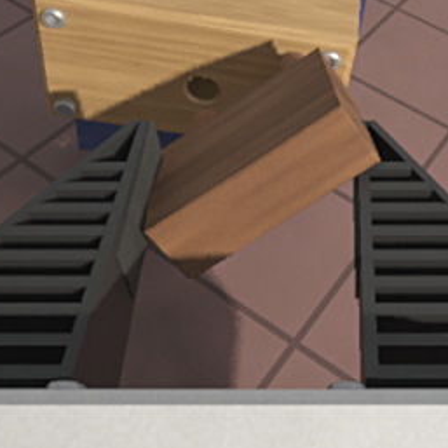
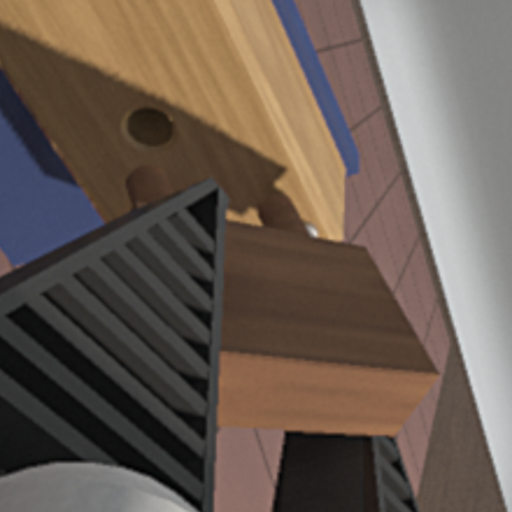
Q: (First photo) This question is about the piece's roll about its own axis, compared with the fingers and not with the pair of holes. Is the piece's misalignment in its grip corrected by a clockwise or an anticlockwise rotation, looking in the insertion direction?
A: Clockwise

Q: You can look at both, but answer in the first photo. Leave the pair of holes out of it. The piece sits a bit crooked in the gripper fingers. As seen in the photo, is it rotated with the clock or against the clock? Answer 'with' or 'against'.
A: against

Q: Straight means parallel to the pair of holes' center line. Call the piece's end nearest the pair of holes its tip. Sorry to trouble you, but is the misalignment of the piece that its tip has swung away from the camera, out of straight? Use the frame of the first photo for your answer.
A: Yes

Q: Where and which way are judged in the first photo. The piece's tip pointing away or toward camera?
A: away

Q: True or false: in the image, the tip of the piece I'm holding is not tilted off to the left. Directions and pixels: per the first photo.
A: False

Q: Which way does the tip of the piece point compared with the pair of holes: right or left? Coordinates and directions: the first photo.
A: Left

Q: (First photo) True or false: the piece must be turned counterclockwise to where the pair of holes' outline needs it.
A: False

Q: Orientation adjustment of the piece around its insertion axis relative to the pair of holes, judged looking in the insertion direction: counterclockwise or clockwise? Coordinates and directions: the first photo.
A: clockwise

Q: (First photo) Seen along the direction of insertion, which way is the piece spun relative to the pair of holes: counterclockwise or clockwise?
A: It's spun counterclockwise.

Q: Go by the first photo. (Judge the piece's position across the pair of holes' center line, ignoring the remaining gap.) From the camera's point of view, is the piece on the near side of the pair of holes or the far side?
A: The near side.
